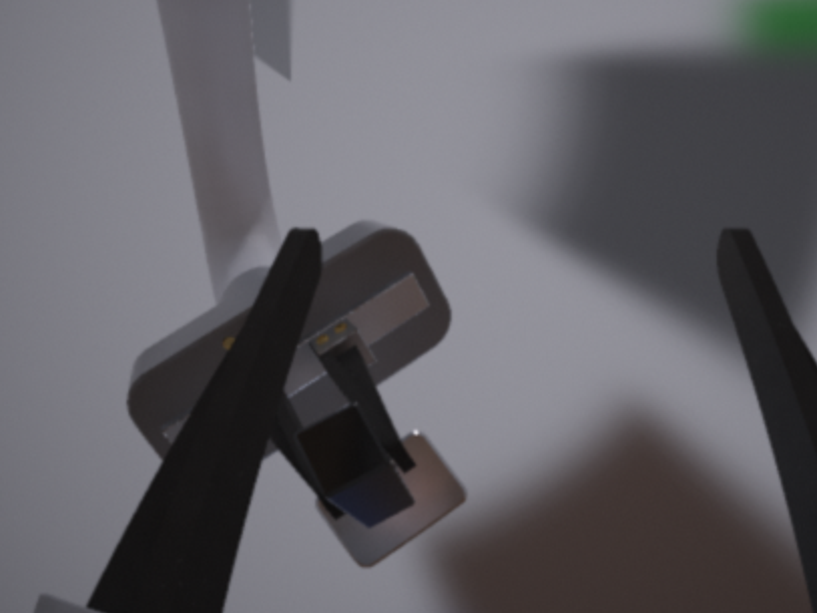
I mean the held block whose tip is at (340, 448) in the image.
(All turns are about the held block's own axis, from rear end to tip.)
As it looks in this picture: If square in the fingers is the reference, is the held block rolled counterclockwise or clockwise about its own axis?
Clockwise
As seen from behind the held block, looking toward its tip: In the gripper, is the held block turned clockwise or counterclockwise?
Counterclockwise
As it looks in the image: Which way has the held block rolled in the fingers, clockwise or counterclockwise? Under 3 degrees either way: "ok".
Clockwise
